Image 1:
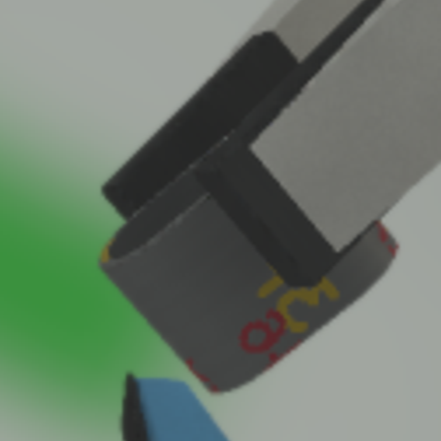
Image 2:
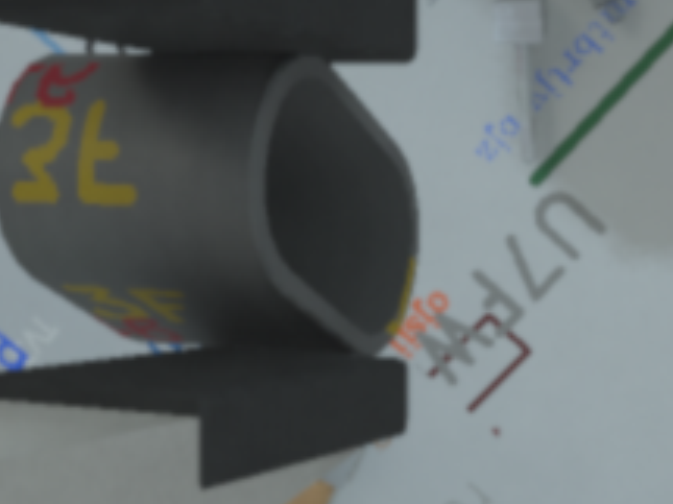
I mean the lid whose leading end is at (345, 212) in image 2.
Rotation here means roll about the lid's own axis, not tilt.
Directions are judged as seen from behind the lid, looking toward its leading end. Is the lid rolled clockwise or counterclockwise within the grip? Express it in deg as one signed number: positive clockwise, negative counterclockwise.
-23
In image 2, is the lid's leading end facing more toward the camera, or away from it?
Toward
